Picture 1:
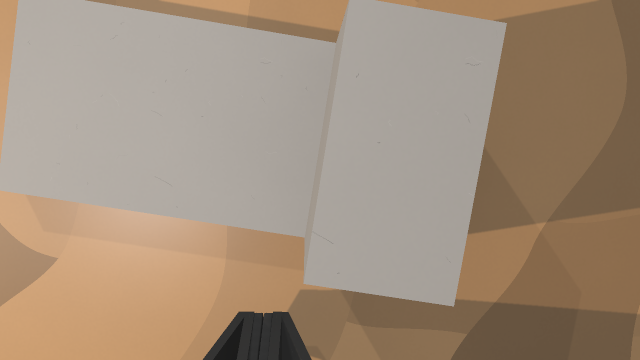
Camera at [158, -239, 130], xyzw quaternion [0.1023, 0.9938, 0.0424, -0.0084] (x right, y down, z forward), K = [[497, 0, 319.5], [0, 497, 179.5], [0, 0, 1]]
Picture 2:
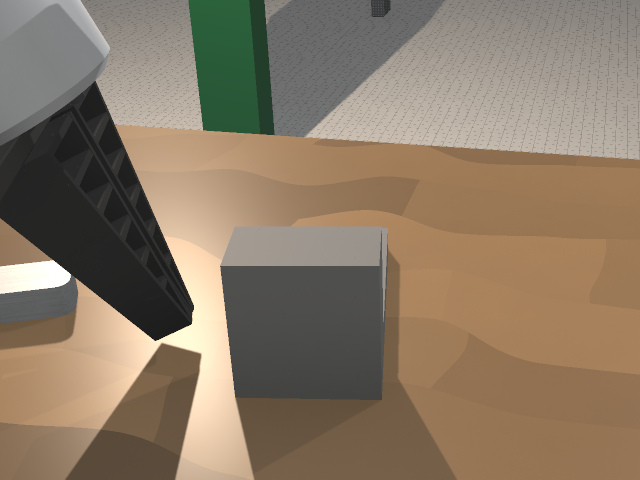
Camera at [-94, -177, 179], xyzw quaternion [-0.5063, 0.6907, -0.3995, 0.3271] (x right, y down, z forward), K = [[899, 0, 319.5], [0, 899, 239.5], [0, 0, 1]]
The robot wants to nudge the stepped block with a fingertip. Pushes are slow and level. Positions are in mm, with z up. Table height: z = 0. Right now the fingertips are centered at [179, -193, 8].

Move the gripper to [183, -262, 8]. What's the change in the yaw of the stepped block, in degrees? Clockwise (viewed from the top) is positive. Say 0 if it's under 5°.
41
